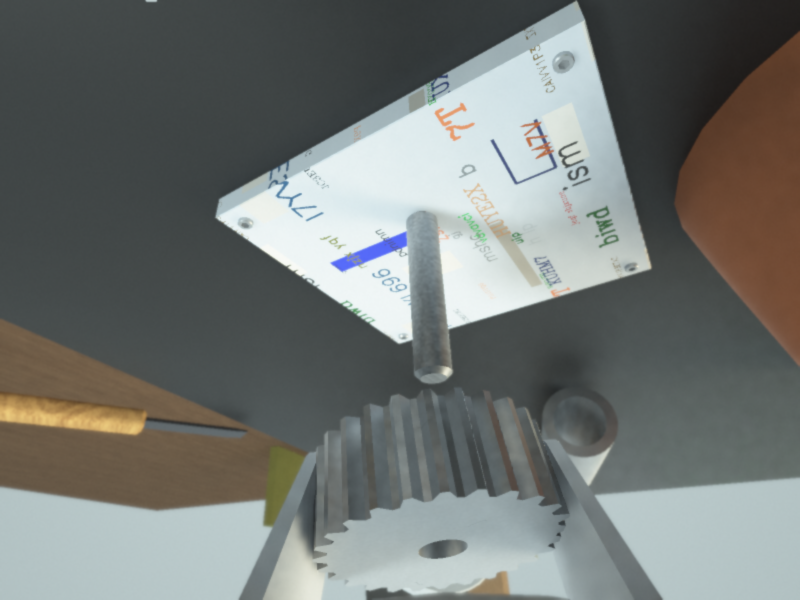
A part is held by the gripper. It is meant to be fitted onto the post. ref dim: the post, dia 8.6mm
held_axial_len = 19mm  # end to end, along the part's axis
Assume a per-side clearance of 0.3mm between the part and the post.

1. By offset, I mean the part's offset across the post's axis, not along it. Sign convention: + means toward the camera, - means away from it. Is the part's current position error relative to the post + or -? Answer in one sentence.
The error is -.

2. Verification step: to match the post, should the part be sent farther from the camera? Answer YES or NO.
NO

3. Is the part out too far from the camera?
Yes

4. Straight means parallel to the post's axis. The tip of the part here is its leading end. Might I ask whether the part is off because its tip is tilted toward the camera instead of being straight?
No

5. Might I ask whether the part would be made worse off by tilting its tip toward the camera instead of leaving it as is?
No

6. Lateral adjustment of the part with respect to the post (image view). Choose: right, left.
Right

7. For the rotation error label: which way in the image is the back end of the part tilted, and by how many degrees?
Right, 5°

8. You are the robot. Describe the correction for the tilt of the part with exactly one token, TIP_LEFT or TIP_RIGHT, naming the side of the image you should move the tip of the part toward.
TIP_RIGHT
